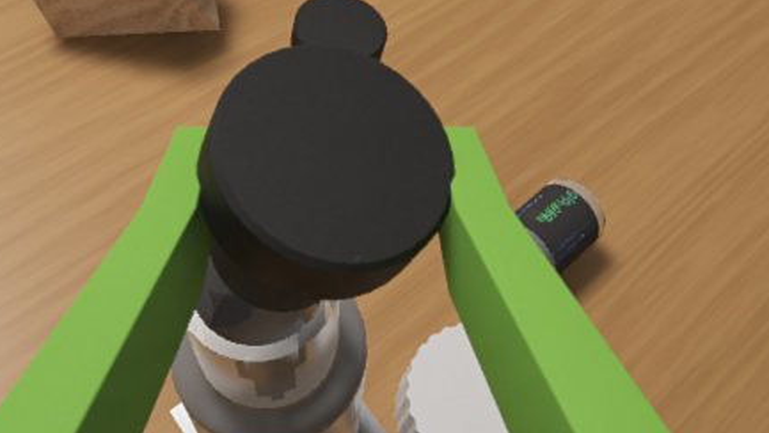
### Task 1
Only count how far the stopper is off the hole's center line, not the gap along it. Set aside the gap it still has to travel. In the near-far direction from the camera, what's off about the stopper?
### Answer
It's too near the camera.
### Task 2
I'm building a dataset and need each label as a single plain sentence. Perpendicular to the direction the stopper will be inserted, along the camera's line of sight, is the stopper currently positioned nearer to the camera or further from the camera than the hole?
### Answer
It is positioned nearer to the camera.
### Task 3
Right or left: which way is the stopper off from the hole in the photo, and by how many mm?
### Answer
Right, 4.7 mm
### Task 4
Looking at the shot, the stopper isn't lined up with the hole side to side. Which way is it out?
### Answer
Right
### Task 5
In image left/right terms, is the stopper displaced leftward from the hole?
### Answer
No
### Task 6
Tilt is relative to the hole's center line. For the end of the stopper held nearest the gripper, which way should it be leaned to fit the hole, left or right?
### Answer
left
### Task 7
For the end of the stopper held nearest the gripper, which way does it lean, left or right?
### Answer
right
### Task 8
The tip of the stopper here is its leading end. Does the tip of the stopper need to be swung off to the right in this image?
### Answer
Yes.
